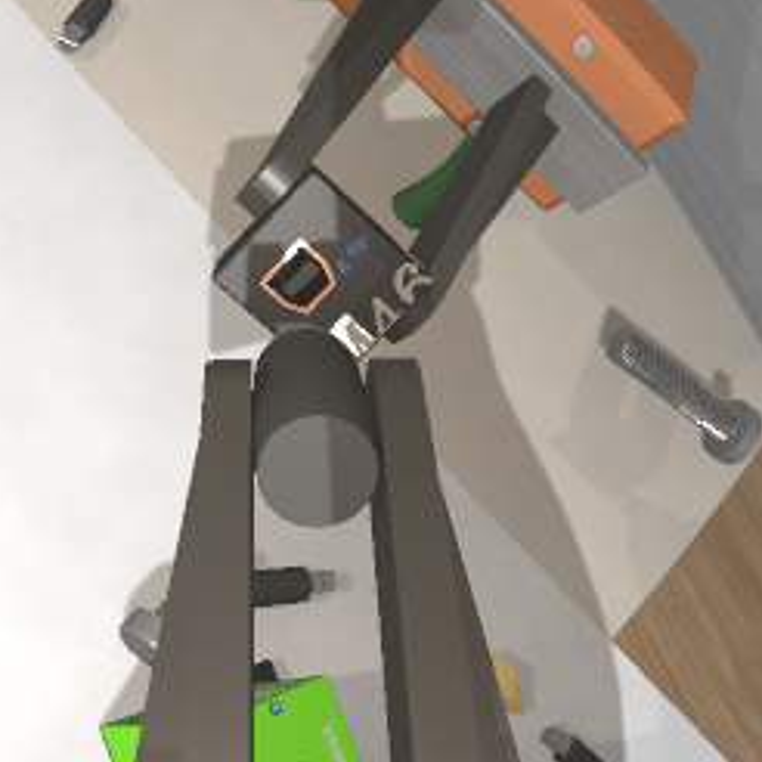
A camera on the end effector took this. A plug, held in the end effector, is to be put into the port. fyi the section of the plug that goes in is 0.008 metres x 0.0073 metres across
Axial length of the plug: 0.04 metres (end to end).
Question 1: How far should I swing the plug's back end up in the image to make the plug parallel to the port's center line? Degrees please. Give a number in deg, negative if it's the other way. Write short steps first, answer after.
Leading end at (302, 350)
30 mm back along its center line: (313, 434)
If it were straight, that would be at (313, 434)
The difference has a component of 0.0 px up in the image
At about 8.56 px/mm, that's 0.0 / 8.56 = 0.0 mm
Its back end leans asin(0.0 / 30) = 0° that way
So: 0
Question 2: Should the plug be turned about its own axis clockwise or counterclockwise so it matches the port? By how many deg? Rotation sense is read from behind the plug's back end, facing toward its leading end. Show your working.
Across its leading end, its midline runs from (276, 351) to (328, 350)
Matched to the port, that would run from (283, 334) to (321, 367)
So it's rolled about 43° counterclockwise
So: clockwise, 43 deg
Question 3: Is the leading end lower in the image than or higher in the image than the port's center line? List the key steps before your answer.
Leading end at (302, 350), port at (300, 280)
Gap along the axis ≈ 19.8 mm
Pushed straight in, it lands at (298, 314)
Its miss has a component of 34.2 px down in the image
Scale that way ≈ 6.06 px/mm
Offset = 34.2 / 6.06 = 5.6 mm
So: lower
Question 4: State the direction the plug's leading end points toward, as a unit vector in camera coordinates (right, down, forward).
[-0.03, -0.18, 0.98]
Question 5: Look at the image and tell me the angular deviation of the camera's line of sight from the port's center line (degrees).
13 deg
